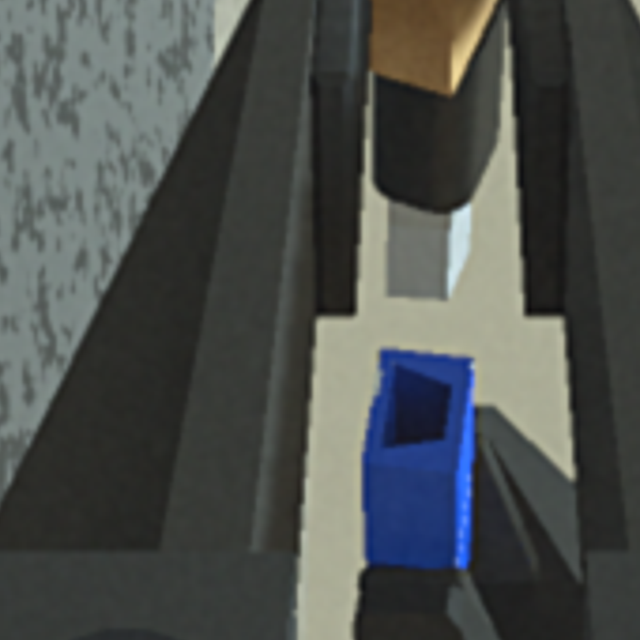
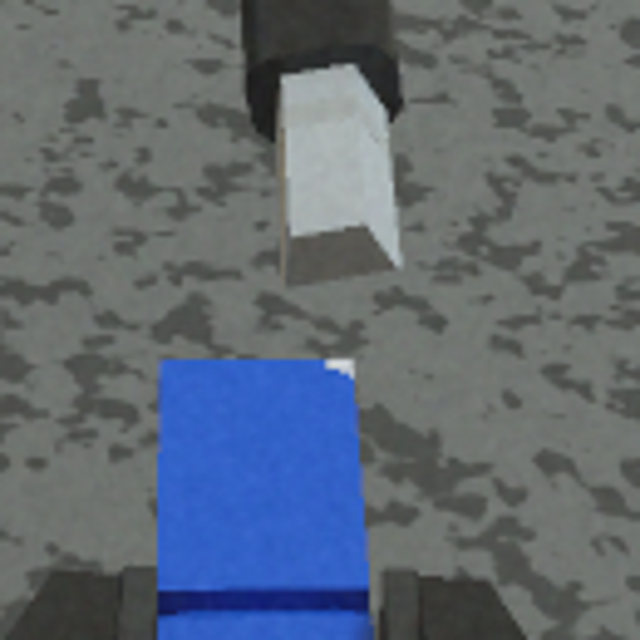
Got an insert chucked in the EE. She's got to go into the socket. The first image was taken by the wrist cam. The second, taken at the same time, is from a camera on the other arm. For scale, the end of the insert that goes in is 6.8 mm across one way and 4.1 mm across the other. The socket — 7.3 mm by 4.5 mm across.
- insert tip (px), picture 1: (430, 269)
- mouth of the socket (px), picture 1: (418, 409)
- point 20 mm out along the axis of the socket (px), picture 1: (417, 247)
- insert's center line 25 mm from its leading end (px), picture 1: (439, 41)
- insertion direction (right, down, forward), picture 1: [0.00, 0.64, 0.77]
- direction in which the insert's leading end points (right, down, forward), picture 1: [-0.02, 0.64, 0.77]
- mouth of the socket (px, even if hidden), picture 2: (254, 407)
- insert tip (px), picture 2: (335, 255)
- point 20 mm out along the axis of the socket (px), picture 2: (246, 148)
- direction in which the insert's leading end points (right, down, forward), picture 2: [0.06, 0.57, -0.82]
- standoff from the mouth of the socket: 11 mm
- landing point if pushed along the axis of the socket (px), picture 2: (346, 402)
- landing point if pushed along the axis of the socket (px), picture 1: (430, 354)

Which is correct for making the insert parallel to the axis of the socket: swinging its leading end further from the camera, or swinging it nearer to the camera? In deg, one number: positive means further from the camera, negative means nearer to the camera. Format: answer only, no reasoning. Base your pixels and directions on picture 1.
0

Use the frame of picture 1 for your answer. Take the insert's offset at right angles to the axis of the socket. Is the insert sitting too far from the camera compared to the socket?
Yes

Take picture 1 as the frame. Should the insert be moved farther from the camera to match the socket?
No

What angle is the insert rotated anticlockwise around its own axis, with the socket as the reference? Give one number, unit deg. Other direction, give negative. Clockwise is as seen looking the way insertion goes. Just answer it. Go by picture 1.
-13

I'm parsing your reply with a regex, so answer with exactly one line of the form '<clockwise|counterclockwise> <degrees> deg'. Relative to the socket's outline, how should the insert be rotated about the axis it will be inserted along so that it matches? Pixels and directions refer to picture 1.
counterclockwise 13 deg

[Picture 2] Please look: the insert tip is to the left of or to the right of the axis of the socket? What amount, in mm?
right, 5 mm

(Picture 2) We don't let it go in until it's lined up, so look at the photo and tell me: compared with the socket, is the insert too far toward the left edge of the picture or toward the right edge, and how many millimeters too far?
Toward the right edge, 5 mm
